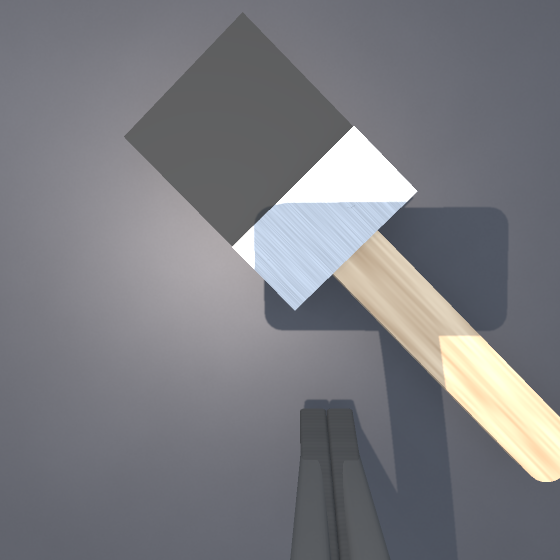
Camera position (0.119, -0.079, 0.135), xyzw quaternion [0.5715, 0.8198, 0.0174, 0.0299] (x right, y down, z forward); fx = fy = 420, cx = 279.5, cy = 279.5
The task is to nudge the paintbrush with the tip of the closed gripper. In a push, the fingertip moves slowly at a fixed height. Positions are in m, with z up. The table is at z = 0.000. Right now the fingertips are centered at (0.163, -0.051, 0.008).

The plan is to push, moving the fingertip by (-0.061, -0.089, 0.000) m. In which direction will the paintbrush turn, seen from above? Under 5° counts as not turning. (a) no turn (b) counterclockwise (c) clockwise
a
